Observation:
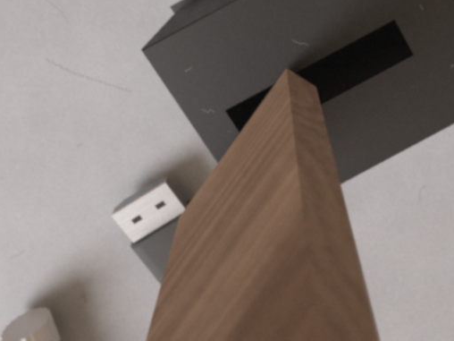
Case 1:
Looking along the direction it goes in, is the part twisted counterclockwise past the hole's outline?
Yes.
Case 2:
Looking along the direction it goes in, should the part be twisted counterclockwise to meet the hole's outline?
No.
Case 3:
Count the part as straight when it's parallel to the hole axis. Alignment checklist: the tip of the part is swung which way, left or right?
left
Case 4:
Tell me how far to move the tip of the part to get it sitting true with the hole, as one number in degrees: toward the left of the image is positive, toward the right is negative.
-4°
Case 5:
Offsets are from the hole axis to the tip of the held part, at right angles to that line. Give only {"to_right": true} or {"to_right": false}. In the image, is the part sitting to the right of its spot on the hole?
{"to_right": false}
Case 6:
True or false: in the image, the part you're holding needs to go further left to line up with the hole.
False
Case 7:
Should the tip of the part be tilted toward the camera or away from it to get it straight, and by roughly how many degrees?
Toward the camera, 3°
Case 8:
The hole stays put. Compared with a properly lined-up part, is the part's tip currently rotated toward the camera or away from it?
The tip is rotated 3° away from the camera.
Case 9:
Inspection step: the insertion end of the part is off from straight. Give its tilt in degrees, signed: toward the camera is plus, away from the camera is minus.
-3°
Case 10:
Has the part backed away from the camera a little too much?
Yes
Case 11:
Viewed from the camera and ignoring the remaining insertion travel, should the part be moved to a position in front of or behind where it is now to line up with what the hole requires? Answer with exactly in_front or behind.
in_front
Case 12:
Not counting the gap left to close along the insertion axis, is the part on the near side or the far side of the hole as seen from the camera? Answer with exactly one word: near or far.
far
